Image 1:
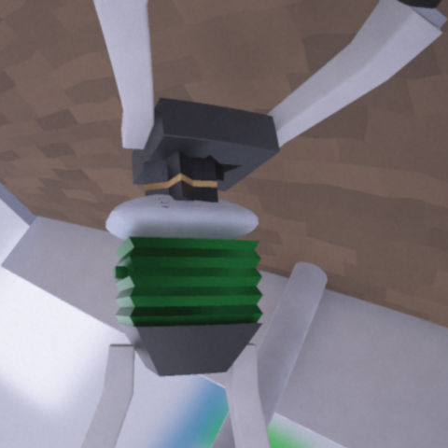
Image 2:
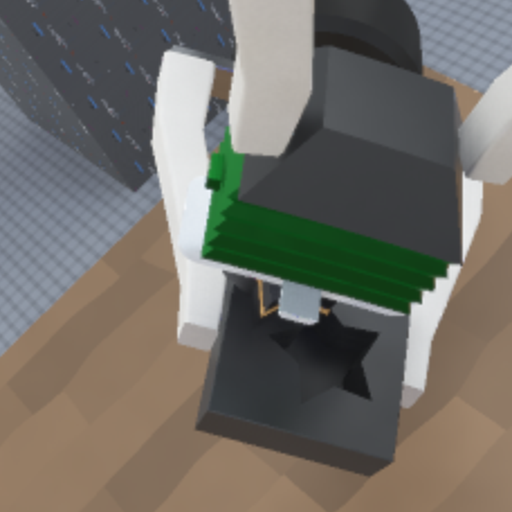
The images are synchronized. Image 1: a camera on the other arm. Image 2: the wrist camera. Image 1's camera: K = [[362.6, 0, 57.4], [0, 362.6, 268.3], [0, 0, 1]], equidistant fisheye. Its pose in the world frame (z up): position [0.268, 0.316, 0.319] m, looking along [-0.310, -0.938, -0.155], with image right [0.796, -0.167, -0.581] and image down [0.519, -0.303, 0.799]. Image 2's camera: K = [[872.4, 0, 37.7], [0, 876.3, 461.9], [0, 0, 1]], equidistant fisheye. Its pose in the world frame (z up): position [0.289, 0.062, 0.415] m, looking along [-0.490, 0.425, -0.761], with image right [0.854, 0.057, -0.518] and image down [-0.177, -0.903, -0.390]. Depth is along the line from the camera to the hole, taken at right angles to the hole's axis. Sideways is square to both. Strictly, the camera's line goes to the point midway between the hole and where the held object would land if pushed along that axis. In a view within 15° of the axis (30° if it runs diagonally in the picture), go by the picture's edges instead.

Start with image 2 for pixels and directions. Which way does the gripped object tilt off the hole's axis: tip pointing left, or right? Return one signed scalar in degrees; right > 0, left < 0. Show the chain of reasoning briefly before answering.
Tip at x=275, y=288
50 mm back along its center line: x=340, y=187
If it were straight, that would be at x=338, y=184
The difference has a component of 1.4 px right
At about 4.49 px/mm, that's 1.4 / 4.49 = 0.3 mm
Its rear end leans asin(0.3 / 50) = 0° that way
Final answer: 0
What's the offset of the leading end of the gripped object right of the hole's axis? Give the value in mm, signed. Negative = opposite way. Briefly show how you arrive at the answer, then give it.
Tip at x=275, y=288, hole at x=328, y=352
Gap along the axis ≈ 3.4 mm
Pushed straight in, it lands at x=271, y=293
Its miss has a component of 51.1 px left
Scale that way ≈ 3.64 px/mm
Offset = 51.1 / 3.64 = 14.0 mm
Final answer: -14.0
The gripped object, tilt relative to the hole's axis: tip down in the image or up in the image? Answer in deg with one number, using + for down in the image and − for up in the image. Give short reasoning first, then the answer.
Tip at x=275, y=288
50 mm back along its center line: x=340, y=187
If it were straight, that would be at x=338, y=184
The difference has a component of 2.8 px down in the image
At about 4.14 px/mm, that's 2.8 / 4.14 = 0.7 mm
Its rear end leans asin(0.7 / 50) = 1° that way, so its tip points up in the image
Final answer: -1
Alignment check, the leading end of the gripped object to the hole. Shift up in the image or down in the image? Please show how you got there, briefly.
Tip at x=275, y=288, hole at x=328, y=352
Gap along the axis ≈ 3.4 mm
Pushed straight in, it lands at x=271, y=293
Its miss has a component of 56.7 px up in the image
Scale that way ≈ 3.59 px/mm
Offset = 56.7 / 3.59 = 15.8 mm
Final answer: Down
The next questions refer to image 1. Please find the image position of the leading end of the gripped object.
x=178, y=163
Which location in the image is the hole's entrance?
x=206, y=170
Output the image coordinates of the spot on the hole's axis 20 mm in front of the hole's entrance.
x=210, y=214
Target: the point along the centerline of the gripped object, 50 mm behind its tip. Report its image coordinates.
x=185, y=291
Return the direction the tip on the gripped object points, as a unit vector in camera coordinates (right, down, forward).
[0.01, -0.99, 0.11]
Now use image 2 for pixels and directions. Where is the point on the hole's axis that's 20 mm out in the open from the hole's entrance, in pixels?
x=356, y=321
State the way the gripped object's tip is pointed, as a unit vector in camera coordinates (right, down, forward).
[-0.03, 0.24, 0.97]
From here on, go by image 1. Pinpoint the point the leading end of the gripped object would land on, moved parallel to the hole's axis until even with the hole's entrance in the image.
x=177, y=155
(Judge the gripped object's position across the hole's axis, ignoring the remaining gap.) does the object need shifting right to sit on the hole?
yes
